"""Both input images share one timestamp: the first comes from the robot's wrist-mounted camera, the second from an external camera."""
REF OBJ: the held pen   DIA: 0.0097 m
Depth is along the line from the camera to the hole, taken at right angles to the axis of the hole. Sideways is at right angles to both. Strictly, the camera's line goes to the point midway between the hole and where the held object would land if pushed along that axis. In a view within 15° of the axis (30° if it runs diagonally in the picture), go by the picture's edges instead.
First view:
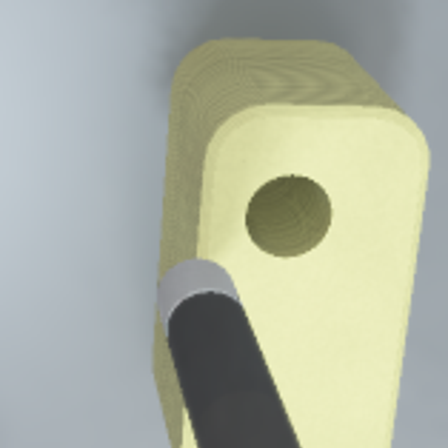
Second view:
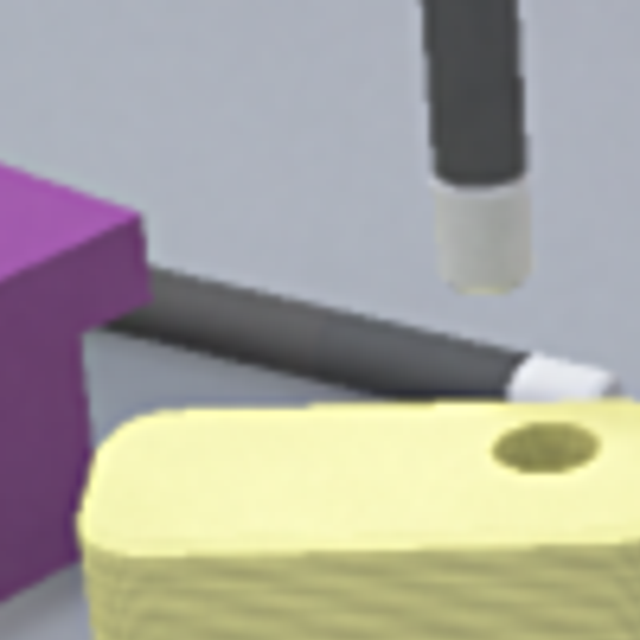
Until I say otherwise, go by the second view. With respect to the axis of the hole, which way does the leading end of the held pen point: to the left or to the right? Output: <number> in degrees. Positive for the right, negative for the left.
0
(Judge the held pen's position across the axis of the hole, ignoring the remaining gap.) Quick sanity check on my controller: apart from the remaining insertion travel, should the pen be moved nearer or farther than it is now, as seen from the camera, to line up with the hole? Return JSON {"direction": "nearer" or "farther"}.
{"direction": "nearer"}
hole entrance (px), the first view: (288, 216)
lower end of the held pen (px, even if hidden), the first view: (194, 293)
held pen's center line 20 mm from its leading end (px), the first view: (216, 356)
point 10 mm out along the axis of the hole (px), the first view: (302, 242)
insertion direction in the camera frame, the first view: [-0.01, -0.42, 0.91]
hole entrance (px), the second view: (546, 447)
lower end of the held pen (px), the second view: (486, 278)
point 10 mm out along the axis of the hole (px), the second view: (541, 360)
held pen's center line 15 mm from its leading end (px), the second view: (478, 144)
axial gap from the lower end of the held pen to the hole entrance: 12.8 mm
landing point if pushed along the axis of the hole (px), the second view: (493, 389)
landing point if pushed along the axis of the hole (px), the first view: (183, 258)
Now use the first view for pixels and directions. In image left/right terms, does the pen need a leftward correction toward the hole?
No
